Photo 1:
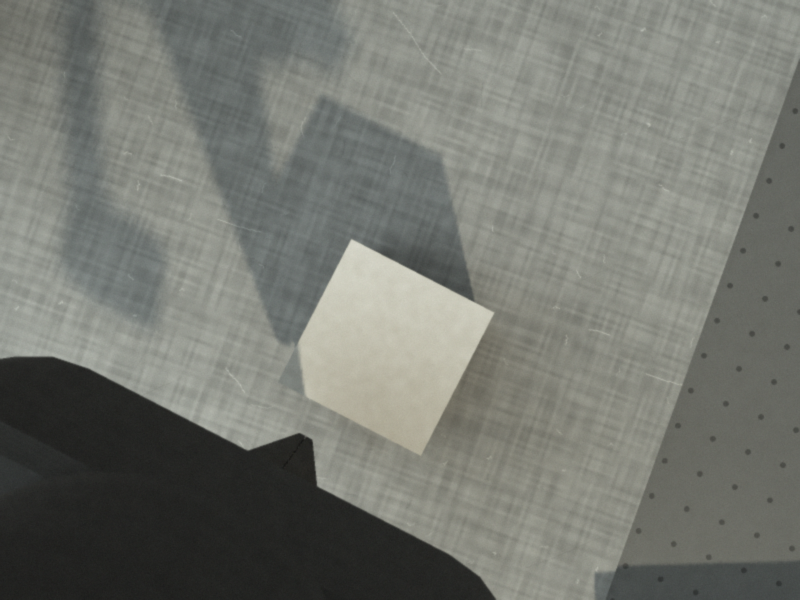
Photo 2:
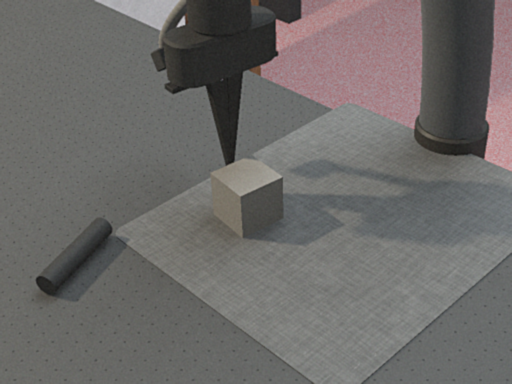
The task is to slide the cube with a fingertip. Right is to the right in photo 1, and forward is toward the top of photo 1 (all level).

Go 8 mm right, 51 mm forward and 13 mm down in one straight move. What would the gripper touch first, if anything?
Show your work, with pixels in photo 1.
Path of the gripper's tip: [301, 445] to [326, 308]
Height above the table: 34 mm to 21 mm
After 18 mm, a finger hits the cube at [290, 387].
Answer: The cube
